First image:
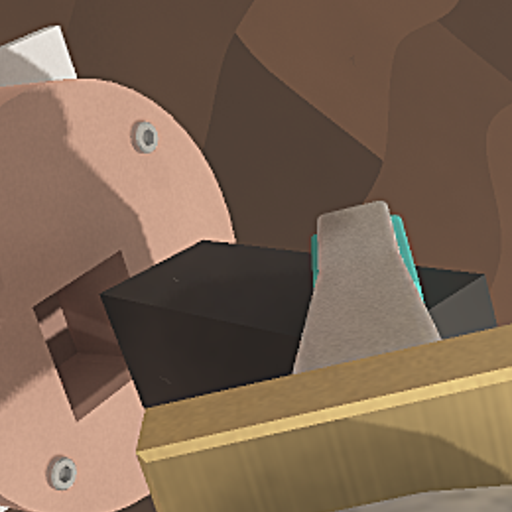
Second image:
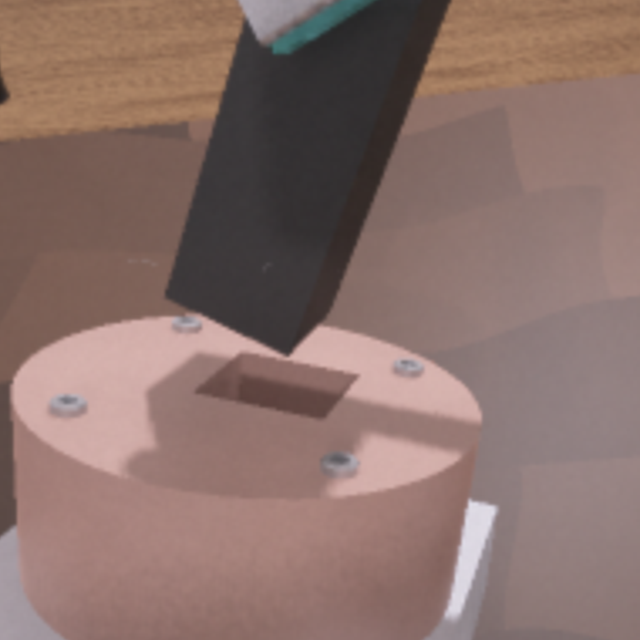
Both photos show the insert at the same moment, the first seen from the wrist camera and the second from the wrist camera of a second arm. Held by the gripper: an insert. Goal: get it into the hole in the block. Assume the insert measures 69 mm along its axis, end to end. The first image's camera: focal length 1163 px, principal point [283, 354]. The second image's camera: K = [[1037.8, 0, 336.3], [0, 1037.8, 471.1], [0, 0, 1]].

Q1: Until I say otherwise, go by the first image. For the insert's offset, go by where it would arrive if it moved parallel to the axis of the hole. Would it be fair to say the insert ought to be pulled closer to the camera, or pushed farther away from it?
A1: pulled
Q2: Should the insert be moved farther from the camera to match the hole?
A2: No
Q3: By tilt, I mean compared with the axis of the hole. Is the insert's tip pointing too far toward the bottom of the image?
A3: No
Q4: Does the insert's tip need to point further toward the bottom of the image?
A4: Yes
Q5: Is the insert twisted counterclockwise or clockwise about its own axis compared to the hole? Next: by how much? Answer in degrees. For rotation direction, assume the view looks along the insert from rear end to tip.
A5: 0.0 degrees
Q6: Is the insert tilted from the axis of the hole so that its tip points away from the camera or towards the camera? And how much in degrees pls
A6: Away, 15.0 degrees
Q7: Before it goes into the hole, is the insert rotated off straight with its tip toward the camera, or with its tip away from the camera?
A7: It's rotated with its tip away from the camera.
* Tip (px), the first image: [173, 323]
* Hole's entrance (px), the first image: [98, 335]
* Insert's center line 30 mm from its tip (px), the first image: [272, 346]
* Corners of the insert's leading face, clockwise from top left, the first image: [99, 293], [203, 239], [241, 350], [143, 408]
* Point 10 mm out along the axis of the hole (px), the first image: [138, 337]
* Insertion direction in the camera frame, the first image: [-0.79, -0.06, 0.60]
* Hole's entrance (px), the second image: [279, 383]
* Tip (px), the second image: [250, 305]
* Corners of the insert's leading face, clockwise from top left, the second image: [163, 297], [218, 259], [329, 313], [287, 357]
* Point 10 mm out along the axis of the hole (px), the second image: [284, 329]
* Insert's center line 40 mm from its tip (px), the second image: [327, 79]
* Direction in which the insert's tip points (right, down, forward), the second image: [-0.34, 0.78, 0.53]
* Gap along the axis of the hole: 13.0 mm
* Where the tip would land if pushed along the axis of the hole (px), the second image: [246, 375]
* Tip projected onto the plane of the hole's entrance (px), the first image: [122, 320]
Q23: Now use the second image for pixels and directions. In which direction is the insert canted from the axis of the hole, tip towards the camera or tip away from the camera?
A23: Away
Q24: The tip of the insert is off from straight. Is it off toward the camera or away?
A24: away
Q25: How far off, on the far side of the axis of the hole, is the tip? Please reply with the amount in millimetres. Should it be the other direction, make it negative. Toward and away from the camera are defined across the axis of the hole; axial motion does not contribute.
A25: +2.4
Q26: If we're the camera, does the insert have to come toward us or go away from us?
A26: toward us
